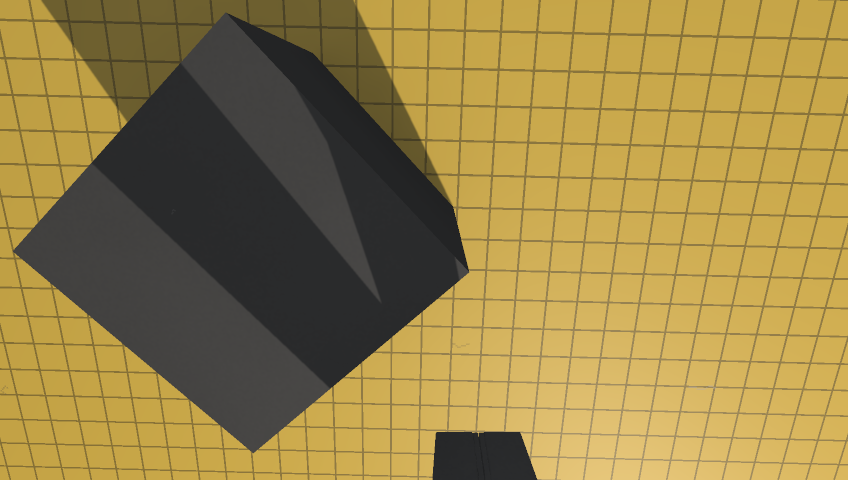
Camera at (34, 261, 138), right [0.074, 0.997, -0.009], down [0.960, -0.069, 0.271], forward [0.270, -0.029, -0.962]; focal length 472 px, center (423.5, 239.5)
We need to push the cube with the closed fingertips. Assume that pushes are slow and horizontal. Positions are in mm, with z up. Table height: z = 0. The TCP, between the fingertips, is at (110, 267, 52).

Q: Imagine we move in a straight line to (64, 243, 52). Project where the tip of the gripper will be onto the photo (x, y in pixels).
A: (344, 271)

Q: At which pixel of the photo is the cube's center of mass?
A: (287, 223)

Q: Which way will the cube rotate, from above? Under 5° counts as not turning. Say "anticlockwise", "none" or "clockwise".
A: anticlockwise

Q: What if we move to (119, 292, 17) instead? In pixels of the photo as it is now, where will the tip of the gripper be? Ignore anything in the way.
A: (551, 398)

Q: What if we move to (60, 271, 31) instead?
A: (478, 217)
